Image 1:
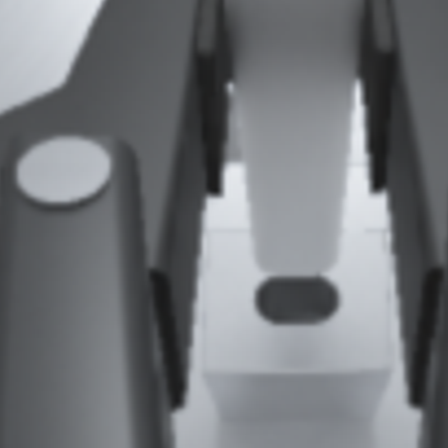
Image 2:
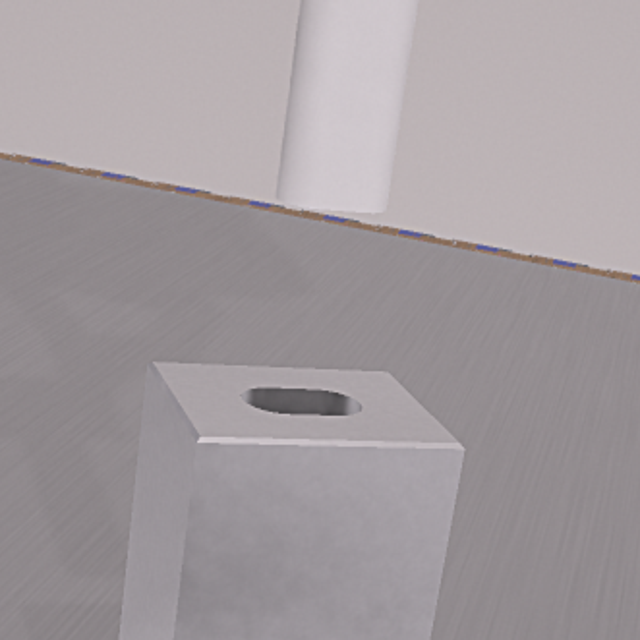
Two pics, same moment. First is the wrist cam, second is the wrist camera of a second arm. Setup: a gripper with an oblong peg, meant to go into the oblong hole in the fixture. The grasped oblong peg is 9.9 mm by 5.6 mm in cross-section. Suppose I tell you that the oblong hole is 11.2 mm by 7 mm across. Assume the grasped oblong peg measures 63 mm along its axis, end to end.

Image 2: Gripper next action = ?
It's lined up and straight, so slide it straight in.
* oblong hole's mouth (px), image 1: (296, 299)
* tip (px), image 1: (296, 253)
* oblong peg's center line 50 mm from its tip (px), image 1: (294, 21)
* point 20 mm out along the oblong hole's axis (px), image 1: (296, 249)
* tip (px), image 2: (331, 203)
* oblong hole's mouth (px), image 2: (302, 401)
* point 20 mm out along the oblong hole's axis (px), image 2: (333, 182)
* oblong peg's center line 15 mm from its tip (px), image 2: (356, 24)
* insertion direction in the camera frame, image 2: [-0.15, 0.92, 0.37]
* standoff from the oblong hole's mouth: 18 mm
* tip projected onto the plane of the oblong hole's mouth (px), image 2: (302, 402)
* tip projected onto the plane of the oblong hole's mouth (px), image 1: (296, 298)
